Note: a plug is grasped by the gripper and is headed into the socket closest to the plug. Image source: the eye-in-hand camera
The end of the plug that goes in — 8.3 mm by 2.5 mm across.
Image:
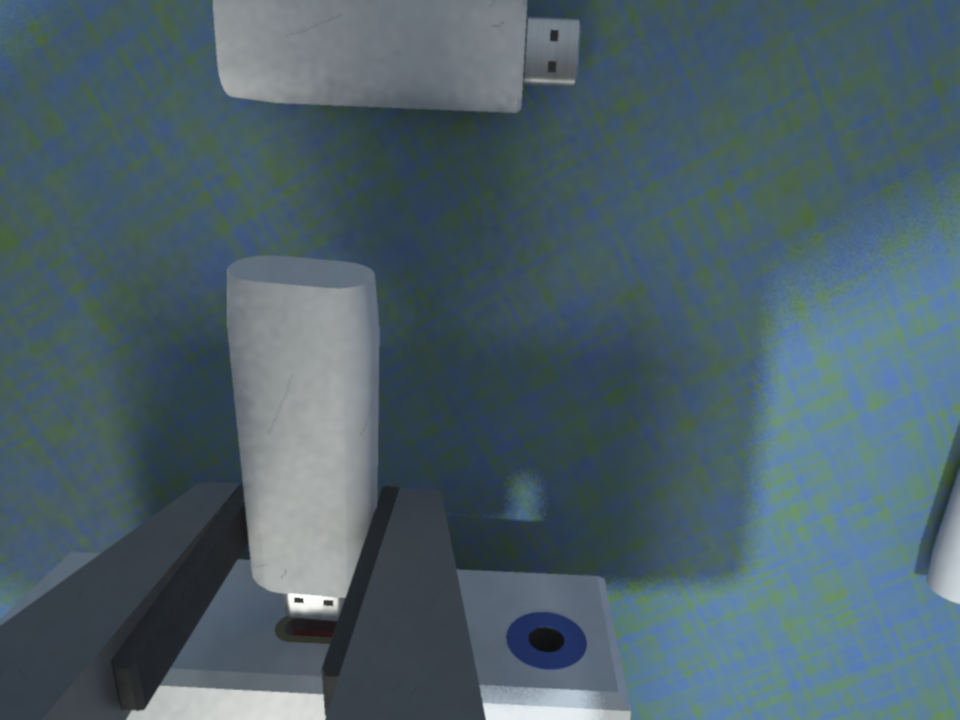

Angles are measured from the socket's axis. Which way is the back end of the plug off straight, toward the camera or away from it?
Toward the camera, by 9°.
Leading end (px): [316, 612]
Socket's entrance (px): [318, 627]

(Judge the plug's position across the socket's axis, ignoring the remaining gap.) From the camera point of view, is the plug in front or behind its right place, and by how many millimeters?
In front, 0.8 mm

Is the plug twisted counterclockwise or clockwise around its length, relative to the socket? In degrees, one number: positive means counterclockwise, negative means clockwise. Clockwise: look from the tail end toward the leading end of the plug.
1

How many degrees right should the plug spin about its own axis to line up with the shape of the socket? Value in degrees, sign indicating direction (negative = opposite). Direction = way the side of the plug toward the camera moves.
-1

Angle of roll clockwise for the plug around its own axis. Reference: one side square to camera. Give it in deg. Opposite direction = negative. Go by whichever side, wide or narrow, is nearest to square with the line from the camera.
16
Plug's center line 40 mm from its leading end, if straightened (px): [294, 309]
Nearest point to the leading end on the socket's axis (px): [317, 608]
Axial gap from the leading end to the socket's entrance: 3.1 mm
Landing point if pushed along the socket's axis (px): [318, 632]
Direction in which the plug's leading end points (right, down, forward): [-0.08, 0.89, 0.45]

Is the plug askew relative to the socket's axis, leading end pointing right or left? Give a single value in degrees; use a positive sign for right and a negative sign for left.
-1
